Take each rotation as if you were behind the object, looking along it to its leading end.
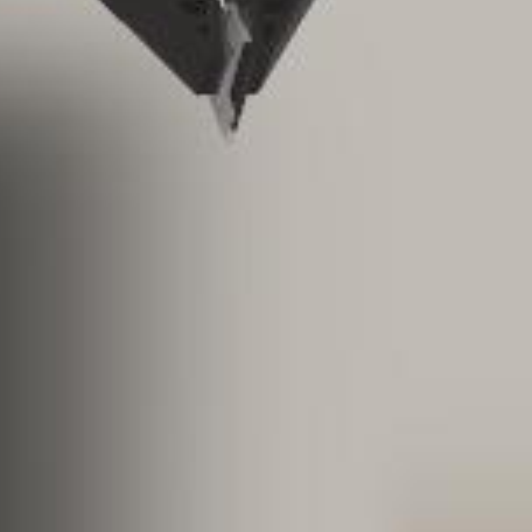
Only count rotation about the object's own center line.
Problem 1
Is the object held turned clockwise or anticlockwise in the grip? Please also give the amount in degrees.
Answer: anticlockwise, 10°
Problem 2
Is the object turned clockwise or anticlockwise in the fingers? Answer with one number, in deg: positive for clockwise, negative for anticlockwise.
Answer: -10
